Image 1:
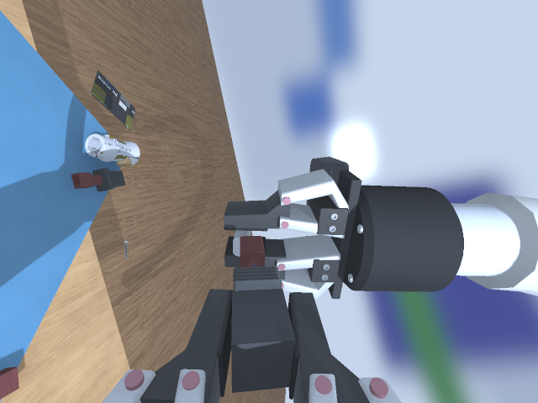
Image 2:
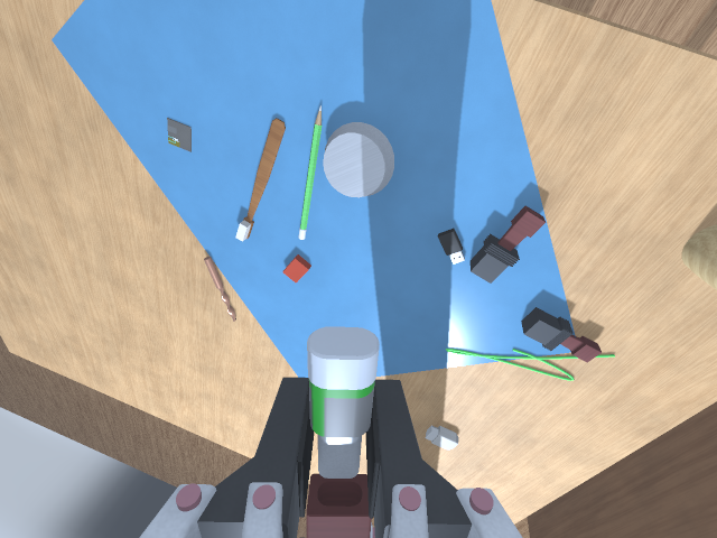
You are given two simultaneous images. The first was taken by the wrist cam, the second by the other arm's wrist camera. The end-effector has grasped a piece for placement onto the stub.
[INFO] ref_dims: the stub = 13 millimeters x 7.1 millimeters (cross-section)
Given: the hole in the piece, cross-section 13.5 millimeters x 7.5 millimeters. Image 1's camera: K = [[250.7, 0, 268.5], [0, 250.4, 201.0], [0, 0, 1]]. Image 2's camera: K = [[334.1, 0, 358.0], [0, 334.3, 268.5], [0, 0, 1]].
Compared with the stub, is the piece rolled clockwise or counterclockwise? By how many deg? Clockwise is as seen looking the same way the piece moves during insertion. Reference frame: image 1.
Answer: 0.0°

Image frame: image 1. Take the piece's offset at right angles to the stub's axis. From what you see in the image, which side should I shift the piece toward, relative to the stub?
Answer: The left

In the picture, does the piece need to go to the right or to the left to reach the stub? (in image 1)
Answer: It needs to go to the left.

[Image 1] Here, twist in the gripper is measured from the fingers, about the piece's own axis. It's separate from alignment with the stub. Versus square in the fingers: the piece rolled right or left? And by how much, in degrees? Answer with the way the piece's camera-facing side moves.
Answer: 0.0°

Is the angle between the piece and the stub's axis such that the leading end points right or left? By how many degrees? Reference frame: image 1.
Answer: Left, 7.1°
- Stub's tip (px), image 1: (238, 247)
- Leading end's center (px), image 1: (250, 249)
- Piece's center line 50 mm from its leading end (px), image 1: (257, 315)
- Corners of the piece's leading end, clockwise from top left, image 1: (239, 235), (262, 235), (260, 262), (239, 263)
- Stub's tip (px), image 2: (338, 466)
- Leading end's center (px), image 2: (339, 493)
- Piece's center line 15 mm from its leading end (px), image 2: (338, 525)
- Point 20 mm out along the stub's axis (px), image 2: (337, 501)
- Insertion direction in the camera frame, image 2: [0.05, -0.88, -0.48]
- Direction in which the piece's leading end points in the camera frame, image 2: [0.05, -0.93, -0.36]
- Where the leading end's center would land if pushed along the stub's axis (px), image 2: (340, 491)
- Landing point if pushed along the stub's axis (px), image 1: (250, 248)

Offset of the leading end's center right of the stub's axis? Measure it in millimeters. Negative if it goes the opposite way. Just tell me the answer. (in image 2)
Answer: +0.7

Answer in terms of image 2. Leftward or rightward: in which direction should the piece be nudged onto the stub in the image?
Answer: Leftward
